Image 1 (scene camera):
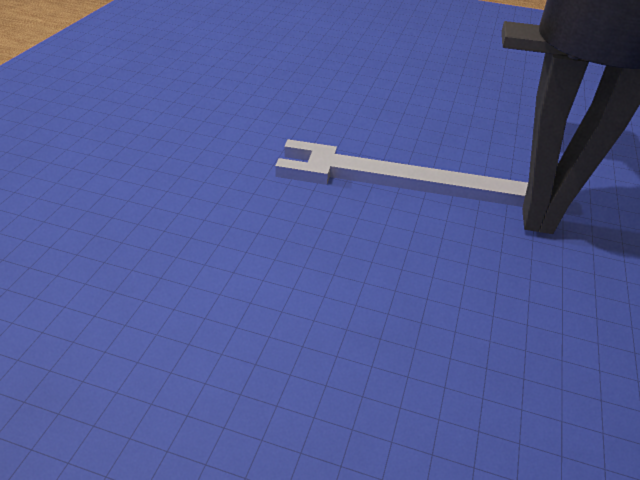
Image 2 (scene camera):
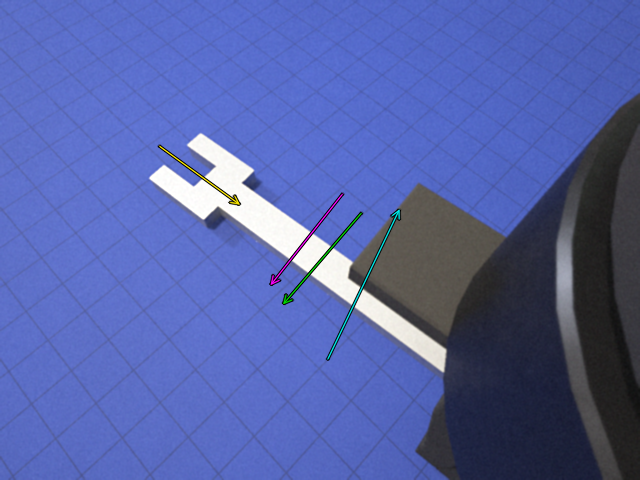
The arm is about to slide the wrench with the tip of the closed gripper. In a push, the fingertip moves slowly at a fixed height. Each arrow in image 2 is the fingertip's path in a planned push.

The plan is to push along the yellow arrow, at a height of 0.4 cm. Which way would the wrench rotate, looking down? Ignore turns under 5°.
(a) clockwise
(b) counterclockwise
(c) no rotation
c
